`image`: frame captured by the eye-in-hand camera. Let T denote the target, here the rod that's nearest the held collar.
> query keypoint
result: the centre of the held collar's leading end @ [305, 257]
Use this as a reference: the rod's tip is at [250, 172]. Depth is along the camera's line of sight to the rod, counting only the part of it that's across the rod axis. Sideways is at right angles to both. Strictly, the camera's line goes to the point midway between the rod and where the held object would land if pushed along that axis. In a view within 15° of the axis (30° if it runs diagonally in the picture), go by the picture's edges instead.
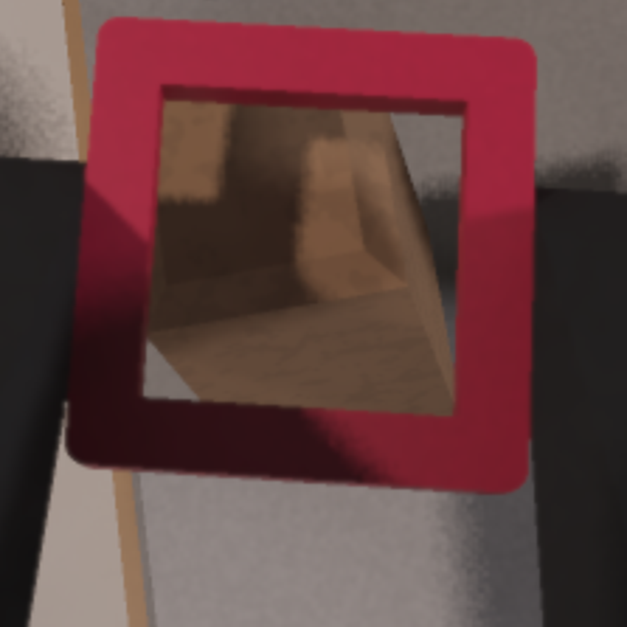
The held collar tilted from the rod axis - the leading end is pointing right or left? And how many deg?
4° left

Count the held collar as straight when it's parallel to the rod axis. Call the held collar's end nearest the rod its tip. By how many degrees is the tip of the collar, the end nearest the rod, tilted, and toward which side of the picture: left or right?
4° to the left

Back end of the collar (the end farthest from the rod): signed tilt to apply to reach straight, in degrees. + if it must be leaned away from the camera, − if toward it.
11°

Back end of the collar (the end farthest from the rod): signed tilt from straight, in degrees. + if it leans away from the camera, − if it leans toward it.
-11°

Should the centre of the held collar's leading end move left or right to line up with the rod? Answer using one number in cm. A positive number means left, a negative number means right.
0.05

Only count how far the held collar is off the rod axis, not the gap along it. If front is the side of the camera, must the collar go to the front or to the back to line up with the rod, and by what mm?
To the back, 9.3 mm.

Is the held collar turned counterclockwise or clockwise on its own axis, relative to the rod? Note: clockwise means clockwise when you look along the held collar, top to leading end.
clockwise

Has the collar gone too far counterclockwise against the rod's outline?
No
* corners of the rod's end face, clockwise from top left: [143, 99], [333, 62], [364, 249], [165, 285]
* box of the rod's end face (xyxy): [143, 62, 364, 285]
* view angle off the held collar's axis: 8°
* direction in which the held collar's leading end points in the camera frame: [0.04, 0.29, 0.95]
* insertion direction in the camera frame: [0.19, 0.42, 0.89]
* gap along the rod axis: 0.94 cm
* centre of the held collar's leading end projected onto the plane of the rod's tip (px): [329, 304]
